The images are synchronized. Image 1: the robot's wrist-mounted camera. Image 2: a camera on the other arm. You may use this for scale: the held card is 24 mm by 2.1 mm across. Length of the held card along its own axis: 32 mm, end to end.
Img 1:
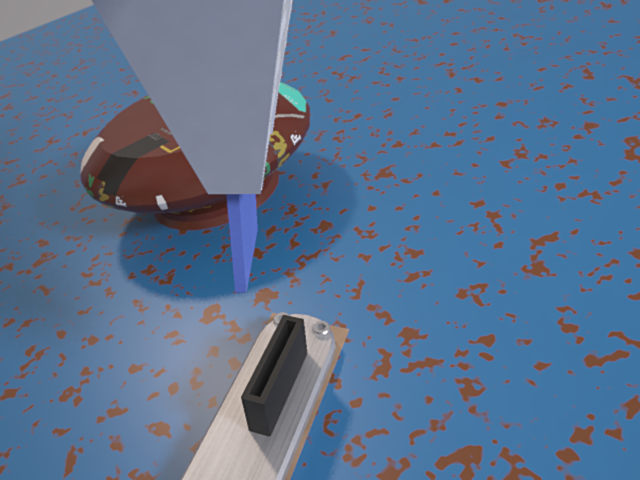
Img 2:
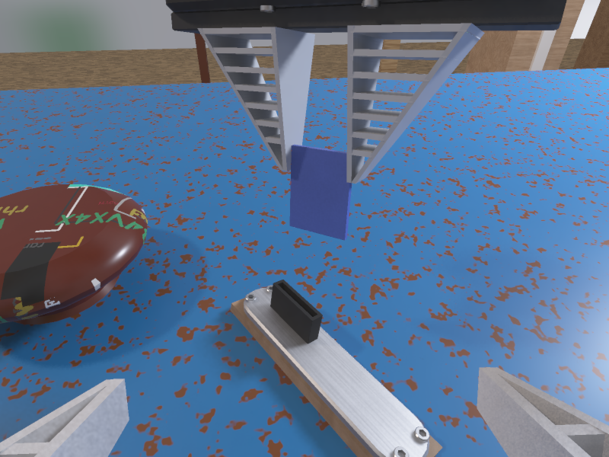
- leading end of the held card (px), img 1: (247, 259)
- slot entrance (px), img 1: (274, 356)
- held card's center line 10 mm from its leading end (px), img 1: (244, 217)
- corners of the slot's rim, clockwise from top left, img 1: (286, 319), (296, 322), (260, 397), (249, 394)
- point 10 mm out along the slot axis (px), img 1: (269, 329)
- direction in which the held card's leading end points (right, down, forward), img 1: [0.00, 0.86, 0.52]
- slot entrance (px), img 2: (296, 298)
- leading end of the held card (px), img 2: (317, 232)
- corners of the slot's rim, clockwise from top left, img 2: (277, 284), (282, 282), (317, 314), (312, 317)
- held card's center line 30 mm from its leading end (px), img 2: (321, 154)
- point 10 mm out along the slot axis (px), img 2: (299, 280)
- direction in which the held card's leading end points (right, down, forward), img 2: [-0.04, 0.92, 0.39]
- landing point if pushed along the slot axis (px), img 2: (304, 305)
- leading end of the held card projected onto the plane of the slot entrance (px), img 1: (267, 371)
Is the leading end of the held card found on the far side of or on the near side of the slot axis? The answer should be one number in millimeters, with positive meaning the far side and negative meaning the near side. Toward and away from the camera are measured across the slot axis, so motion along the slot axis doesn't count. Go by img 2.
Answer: -3.2
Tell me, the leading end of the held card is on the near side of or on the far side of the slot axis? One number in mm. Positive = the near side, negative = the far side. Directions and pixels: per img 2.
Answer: 3.2
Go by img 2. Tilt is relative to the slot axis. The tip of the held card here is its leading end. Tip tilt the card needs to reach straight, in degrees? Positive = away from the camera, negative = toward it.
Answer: +7°
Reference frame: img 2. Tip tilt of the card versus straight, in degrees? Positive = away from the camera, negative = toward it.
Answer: -7°
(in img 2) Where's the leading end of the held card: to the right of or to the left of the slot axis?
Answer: right
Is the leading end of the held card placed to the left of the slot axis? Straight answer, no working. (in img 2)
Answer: no
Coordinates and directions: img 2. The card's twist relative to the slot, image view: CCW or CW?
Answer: CCW
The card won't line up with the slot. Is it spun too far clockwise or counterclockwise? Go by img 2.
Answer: It's spun 19° too far counterclockwise.
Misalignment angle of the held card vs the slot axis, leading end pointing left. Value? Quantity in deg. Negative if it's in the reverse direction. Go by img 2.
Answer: -7
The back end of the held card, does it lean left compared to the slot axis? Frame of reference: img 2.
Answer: yes
